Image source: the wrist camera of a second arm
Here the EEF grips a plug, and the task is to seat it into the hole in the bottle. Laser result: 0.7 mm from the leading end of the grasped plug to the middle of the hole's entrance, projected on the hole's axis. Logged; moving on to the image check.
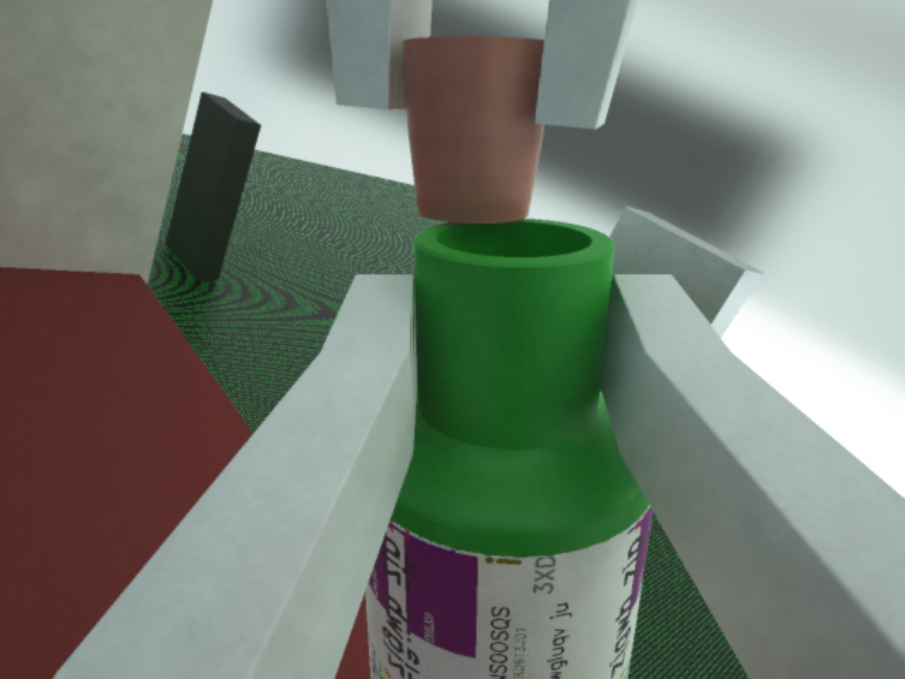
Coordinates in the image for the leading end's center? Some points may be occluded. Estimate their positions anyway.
(472, 212)

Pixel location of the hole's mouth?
(513, 237)

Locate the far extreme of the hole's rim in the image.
(511, 221)

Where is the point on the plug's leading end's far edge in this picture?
(474, 203)

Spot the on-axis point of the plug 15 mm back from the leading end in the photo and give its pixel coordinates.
(475, 109)

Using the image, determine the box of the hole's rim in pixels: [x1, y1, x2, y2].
[436, 221, 592, 257]

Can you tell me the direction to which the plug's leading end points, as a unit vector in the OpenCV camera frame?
[-0.01, 0.93, 0.36]

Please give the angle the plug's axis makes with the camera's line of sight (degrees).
80

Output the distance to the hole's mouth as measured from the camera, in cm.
8.5 cm

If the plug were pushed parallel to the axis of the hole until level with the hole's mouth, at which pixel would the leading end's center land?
(472, 217)

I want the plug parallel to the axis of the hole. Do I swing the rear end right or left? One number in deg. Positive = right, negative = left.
-1

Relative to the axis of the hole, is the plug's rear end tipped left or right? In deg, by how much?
1° right

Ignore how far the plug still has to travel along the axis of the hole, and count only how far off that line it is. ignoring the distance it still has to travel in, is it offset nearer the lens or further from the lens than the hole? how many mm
further from the lens, 13.2 mm

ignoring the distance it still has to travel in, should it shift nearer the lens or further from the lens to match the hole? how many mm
nearer the lens, 13.2 mm
